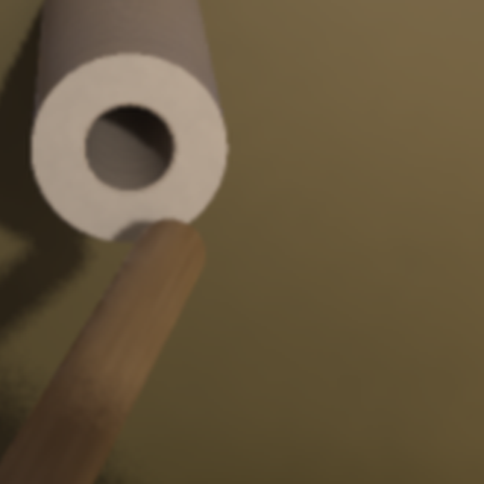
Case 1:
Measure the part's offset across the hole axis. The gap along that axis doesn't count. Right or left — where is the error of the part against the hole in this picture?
Right
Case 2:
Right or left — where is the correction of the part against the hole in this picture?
Left
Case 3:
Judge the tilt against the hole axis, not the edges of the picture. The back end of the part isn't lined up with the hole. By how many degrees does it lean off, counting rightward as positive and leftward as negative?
-11°
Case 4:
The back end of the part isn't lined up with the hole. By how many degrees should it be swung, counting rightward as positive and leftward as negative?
+11°
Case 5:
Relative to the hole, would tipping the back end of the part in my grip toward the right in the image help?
Yes
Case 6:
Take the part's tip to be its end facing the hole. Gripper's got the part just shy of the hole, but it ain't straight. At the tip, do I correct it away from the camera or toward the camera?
Toward
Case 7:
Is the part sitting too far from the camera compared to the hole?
Yes
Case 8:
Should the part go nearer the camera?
Yes
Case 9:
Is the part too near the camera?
No
